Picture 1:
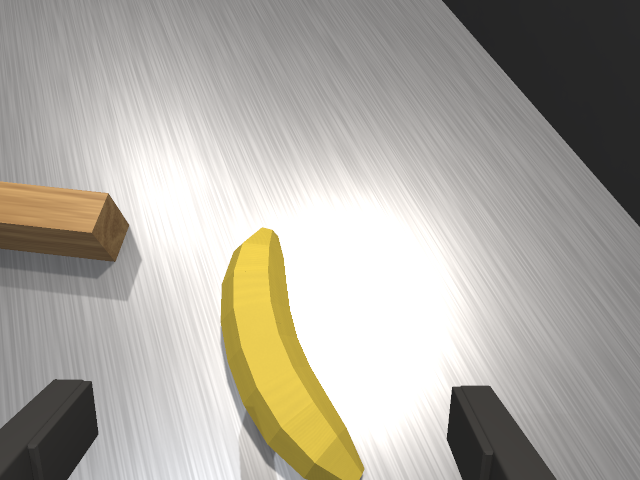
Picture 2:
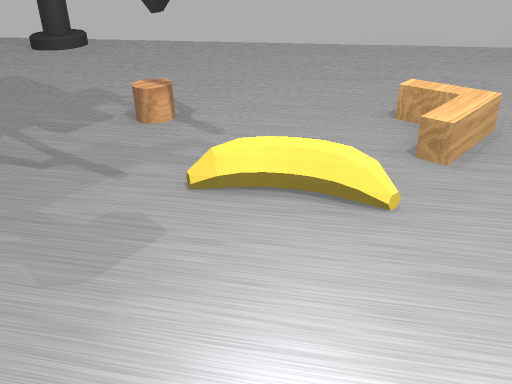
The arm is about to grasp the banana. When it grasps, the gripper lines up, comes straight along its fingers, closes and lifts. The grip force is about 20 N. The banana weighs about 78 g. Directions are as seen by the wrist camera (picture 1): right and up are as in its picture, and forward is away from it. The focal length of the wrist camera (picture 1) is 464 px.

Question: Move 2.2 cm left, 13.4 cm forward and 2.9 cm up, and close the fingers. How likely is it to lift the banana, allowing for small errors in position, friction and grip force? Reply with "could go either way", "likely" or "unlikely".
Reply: likely
